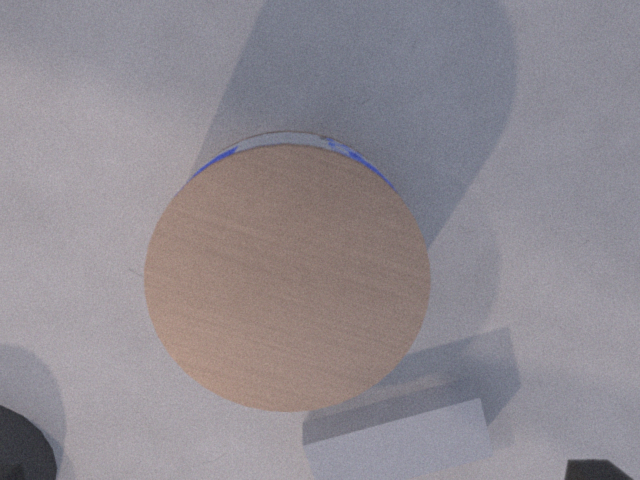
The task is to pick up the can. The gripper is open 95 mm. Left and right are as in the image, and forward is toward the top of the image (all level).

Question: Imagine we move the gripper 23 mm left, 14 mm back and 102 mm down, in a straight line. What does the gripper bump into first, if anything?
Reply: The can

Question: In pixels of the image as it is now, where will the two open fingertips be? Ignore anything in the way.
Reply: (98, 308) and (369, 309)
